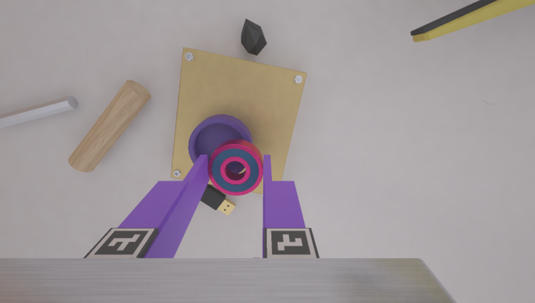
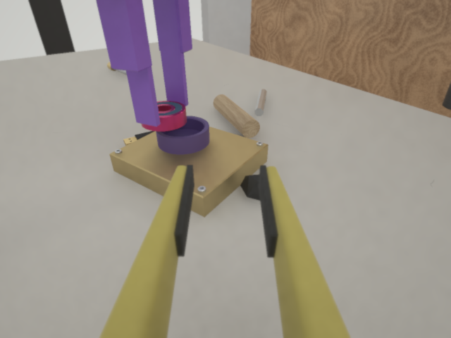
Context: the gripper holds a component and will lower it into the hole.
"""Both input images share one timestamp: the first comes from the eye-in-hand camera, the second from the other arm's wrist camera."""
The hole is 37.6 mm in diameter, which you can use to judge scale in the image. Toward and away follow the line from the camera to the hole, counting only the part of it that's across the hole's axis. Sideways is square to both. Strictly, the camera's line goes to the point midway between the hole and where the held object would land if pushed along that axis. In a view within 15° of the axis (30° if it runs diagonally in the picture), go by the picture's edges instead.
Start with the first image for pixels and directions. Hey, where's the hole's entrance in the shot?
(219, 149)
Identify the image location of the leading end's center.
(237, 164)
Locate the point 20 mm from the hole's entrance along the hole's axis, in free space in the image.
(214, 159)
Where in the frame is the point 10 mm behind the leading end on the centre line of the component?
(235, 170)
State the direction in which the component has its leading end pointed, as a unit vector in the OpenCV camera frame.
[0.03, -0.31, 0.95]
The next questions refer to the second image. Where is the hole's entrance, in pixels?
(182, 126)
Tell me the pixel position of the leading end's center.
(164, 121)
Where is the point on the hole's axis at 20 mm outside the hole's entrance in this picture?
(180, 104)
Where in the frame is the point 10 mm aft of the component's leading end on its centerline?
(162, 110)
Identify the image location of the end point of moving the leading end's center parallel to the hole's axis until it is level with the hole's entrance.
(165, 130)
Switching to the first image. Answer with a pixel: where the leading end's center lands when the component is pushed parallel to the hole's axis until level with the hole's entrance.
(238, 160)
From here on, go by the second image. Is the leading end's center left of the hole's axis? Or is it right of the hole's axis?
Left
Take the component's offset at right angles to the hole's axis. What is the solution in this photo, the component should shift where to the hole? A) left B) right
B
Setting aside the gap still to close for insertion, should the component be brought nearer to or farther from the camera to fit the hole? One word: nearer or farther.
farther
